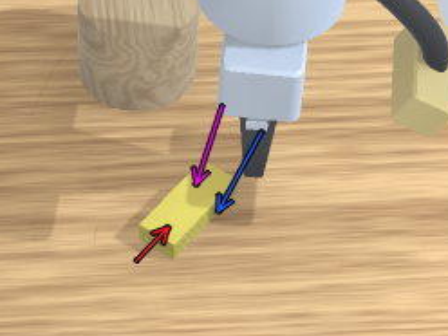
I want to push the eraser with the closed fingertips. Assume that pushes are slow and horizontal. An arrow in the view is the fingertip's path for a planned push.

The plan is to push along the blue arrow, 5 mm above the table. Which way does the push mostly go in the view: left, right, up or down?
down

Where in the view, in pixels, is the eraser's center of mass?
(188, 208)

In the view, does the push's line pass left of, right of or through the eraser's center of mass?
Right of it

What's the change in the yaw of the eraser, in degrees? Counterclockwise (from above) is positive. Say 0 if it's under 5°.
-20
